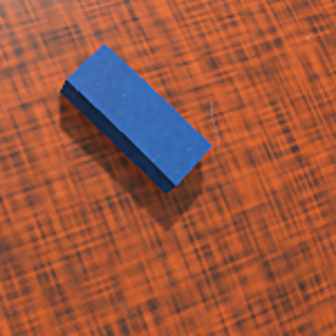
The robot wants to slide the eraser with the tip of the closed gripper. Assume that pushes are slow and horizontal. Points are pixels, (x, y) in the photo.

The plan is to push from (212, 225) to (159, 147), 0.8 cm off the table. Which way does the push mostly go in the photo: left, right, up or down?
up

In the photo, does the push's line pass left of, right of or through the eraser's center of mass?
Through it

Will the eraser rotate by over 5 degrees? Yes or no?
No
